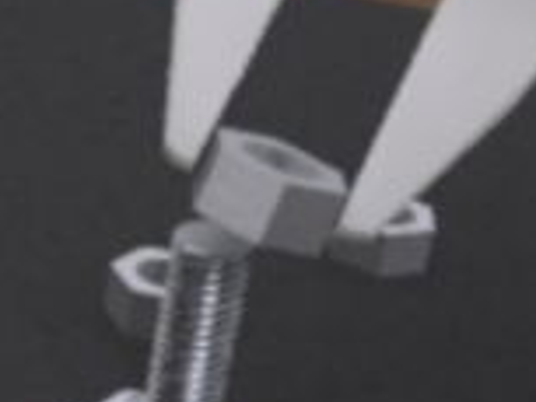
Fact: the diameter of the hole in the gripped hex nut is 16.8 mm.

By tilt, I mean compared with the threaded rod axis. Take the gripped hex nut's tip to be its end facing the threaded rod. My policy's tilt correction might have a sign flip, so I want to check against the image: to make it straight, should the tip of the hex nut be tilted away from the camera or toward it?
The tip should be tilted away from the camera.

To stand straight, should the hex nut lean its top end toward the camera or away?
toward

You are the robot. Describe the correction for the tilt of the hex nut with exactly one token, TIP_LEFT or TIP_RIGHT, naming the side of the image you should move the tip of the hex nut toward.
TIP_RIGHT

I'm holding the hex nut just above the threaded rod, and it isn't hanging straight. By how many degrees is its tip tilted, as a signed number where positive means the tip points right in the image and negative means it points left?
-13°

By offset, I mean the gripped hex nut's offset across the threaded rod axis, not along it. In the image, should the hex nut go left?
Yes
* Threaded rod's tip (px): (213, 237)
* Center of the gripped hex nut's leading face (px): (253, 222)
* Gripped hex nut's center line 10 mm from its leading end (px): (274, 176)
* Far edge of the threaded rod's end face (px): (216, 222)
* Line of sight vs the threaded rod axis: 64 deg
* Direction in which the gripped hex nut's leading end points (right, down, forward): [-0.32, 0.87, 0.38]
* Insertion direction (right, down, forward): [-0.06, 0.88, 0.48]
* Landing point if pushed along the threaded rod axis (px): (250, 240)
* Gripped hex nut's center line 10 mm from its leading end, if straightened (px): (262, 176)
